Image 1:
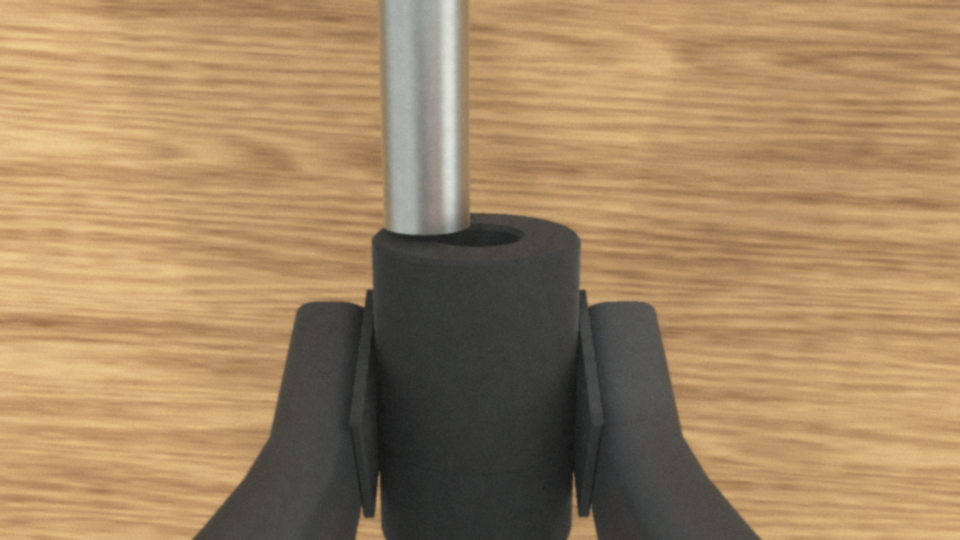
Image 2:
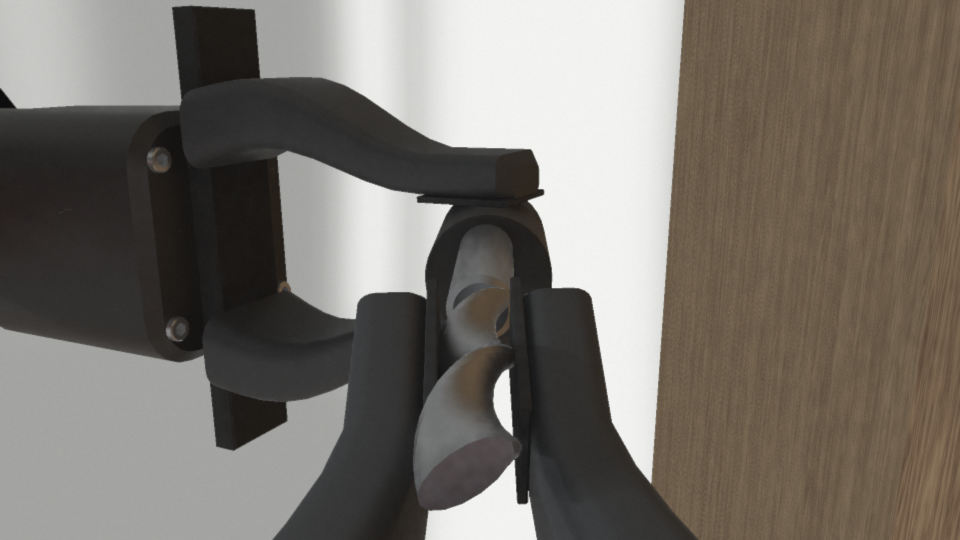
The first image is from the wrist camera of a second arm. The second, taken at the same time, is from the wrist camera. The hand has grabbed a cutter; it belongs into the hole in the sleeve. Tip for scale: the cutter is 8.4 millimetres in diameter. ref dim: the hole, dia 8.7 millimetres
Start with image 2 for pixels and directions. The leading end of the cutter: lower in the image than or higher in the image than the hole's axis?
higher

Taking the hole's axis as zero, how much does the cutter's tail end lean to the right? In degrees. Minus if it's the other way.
0

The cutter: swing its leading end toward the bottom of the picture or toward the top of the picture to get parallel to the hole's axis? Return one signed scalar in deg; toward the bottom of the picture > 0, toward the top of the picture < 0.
0

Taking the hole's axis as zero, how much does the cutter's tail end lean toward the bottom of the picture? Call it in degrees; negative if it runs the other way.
0
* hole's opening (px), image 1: (476, 234)
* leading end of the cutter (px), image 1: (427, 233)
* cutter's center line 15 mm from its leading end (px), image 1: (424, 77)
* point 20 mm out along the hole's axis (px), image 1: (476, 24)
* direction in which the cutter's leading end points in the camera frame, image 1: [0.00, 0.96, 0.27]
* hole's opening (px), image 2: (488, 278)
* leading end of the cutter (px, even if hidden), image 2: (486, 249)
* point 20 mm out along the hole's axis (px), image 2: (484, 313)
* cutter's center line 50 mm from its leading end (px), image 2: (476, 349)
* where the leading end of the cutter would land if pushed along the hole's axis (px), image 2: (486, 249)
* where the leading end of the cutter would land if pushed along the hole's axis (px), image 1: (427, 235)

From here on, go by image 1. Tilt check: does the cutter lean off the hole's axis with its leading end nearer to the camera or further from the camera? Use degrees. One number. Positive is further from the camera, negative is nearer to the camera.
0

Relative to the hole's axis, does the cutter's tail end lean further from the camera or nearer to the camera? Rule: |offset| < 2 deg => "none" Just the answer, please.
none
